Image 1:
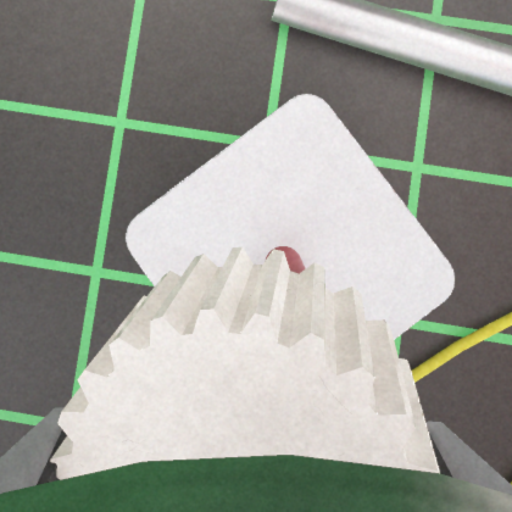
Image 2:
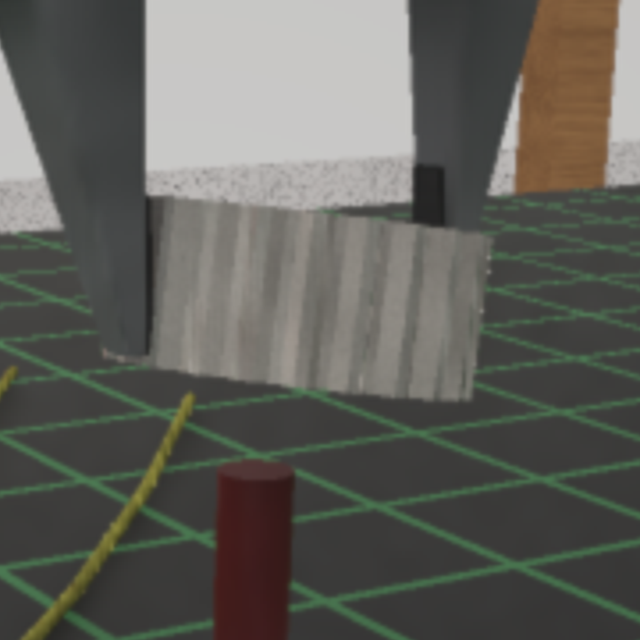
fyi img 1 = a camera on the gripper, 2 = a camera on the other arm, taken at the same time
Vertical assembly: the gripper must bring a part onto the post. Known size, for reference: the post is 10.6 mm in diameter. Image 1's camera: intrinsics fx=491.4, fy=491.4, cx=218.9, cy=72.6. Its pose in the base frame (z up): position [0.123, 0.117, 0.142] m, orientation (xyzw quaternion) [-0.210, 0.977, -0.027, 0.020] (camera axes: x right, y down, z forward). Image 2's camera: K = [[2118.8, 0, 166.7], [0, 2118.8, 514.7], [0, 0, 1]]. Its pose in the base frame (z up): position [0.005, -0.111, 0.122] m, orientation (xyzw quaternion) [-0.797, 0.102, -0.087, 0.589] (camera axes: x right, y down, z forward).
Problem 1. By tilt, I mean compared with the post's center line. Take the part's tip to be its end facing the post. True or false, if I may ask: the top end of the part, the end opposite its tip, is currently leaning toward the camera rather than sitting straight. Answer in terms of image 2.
False

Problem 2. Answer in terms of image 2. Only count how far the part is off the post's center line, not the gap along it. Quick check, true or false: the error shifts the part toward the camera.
False

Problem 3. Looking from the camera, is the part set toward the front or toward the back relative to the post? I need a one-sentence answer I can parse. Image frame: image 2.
It is set toward the back.

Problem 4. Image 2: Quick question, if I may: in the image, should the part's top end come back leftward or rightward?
It should come back 5° leftward.
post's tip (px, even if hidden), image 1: (305, 336)
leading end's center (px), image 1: (258, 397)
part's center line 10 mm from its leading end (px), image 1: (249, 441)
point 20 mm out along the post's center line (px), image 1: (325, 399)
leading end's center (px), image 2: (284, 376)
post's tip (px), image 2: (256, 469)
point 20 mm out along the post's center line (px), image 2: (260, 324)
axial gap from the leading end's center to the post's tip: 11 mm
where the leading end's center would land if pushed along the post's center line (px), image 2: (282, 450)
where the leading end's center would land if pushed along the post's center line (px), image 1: (255, 364)

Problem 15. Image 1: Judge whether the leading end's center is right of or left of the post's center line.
left

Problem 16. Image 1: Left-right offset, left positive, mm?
11 mm

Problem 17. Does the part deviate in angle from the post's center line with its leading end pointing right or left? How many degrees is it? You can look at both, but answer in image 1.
right, 11 deg

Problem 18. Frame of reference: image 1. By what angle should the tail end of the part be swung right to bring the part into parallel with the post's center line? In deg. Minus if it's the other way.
11
